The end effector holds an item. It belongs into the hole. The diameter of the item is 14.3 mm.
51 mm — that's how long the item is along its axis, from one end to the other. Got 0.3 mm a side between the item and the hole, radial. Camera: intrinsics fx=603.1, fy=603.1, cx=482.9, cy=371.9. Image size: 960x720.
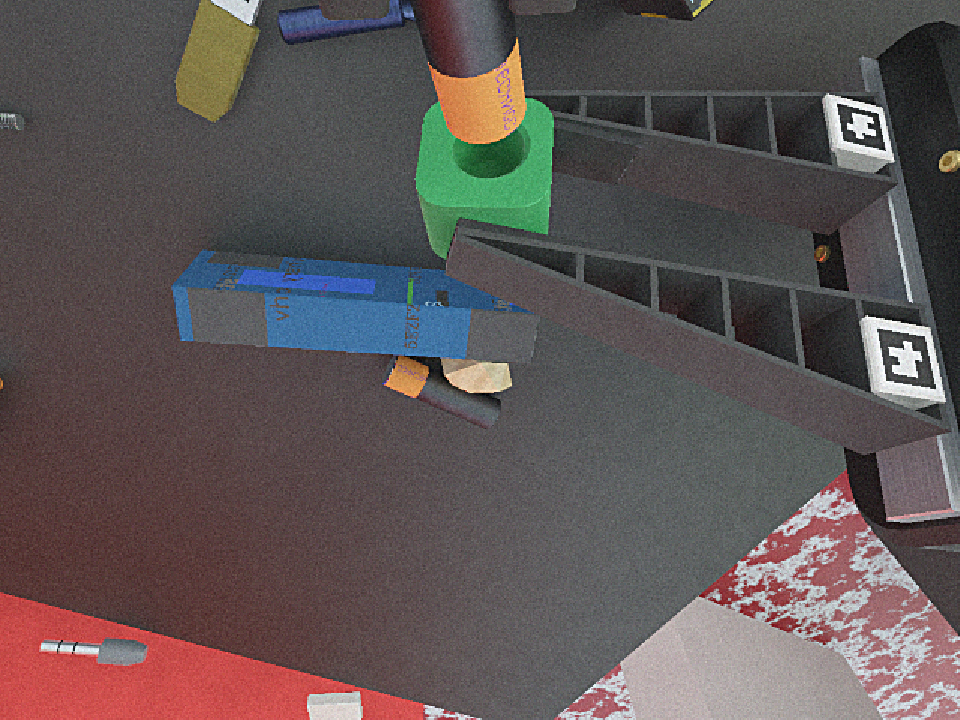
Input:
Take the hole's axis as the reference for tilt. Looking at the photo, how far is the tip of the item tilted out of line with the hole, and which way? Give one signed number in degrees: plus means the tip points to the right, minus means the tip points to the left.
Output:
5.8°
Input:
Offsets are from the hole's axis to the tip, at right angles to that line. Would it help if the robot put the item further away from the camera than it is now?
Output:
Yes
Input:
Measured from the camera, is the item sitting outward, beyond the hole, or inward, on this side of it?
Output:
Inward
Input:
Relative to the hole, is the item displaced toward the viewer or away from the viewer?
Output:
Toward the viewer
